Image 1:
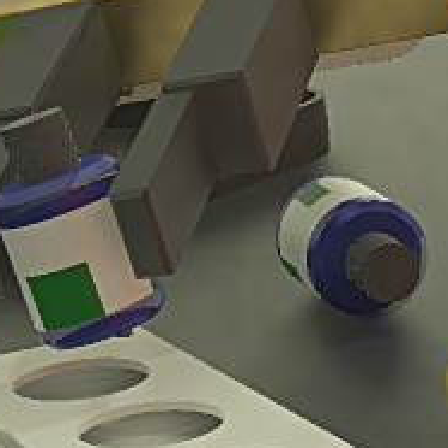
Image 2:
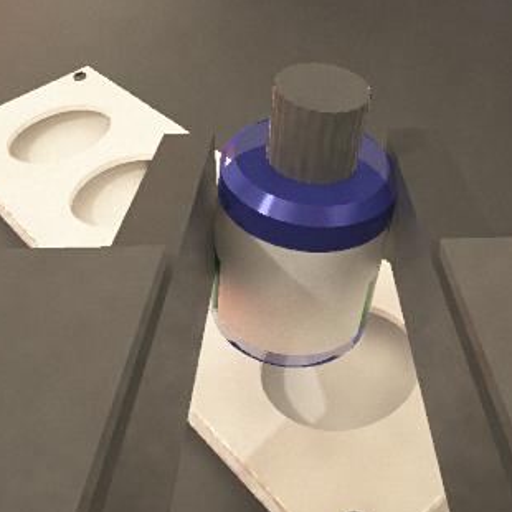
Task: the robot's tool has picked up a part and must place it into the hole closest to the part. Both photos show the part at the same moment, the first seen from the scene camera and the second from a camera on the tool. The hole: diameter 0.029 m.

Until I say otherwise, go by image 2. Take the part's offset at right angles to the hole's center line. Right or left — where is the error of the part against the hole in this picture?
Left
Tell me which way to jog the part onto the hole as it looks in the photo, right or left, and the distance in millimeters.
Right, 7.5 millimeters
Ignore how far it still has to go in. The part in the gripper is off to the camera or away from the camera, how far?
Away from the camera, 2.9 mm.
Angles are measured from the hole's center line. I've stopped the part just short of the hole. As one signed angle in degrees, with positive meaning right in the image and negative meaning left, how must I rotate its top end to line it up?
-14°
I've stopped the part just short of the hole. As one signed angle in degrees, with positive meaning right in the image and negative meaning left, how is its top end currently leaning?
14°
